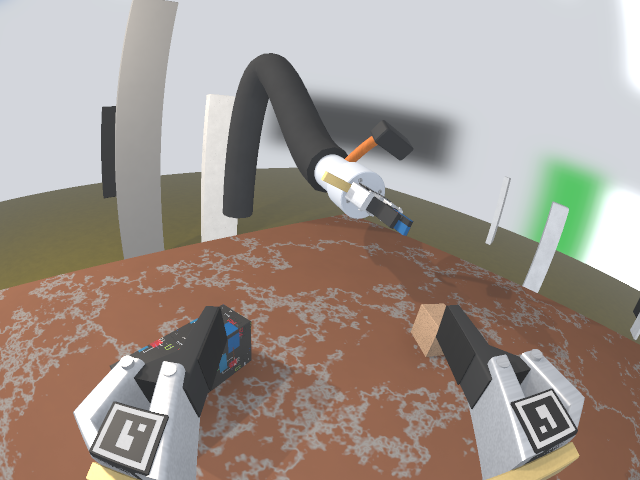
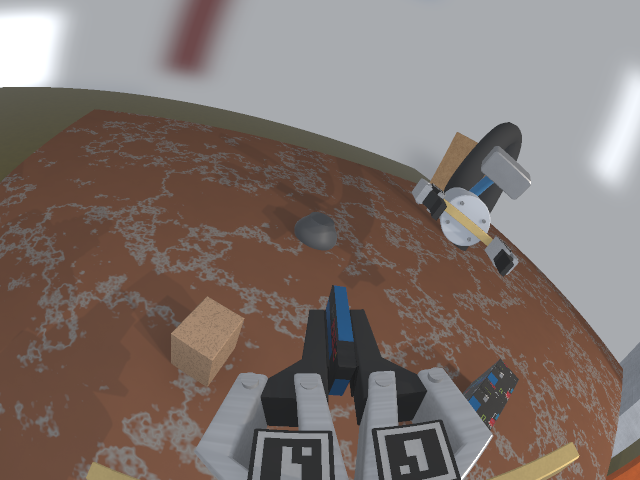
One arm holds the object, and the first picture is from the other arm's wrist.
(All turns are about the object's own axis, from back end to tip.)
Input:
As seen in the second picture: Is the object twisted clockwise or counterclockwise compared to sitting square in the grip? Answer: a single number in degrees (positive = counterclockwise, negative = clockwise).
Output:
-10
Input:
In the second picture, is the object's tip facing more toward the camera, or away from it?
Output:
Away
